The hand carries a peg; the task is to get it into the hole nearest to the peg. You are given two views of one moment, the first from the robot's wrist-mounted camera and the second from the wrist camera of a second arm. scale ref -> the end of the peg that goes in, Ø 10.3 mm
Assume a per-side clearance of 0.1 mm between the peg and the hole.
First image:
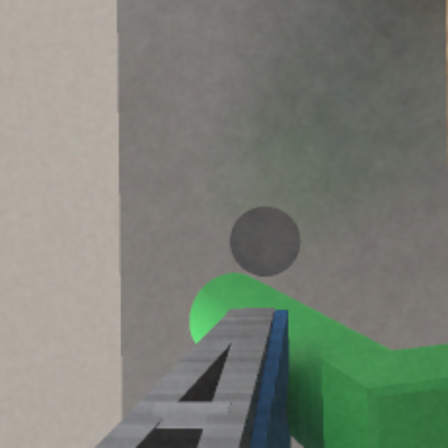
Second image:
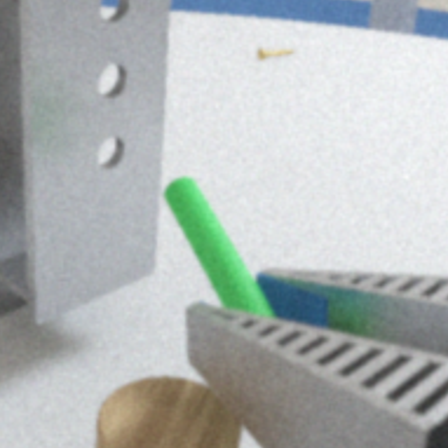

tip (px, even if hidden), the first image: (228, 315)
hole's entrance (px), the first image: (265, 241)
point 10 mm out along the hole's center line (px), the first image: (256, 265)
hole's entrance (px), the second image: (111, 153)
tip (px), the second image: (178, 187)
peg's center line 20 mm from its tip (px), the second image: (205, 234)
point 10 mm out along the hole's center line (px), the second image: (133, 164)
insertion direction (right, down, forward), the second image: [-0.59, -0.46, 0.67]
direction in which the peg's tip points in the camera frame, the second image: [-0.25, -0.71, 0.66]
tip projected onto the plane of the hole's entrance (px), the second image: (114, 153)
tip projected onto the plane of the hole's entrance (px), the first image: (257, 239)
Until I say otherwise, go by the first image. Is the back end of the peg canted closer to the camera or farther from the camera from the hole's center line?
closer
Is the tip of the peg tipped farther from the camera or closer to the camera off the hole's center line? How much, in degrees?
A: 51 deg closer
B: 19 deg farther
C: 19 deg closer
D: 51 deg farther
B
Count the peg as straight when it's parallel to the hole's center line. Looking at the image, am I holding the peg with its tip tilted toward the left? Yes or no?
Yes
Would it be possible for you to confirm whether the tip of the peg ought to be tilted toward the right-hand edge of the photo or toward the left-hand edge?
It ought to be tilted toward the right-hand edge.
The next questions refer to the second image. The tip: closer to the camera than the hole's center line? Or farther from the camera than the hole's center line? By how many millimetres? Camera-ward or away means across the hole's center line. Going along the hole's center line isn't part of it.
1.1 mm farther
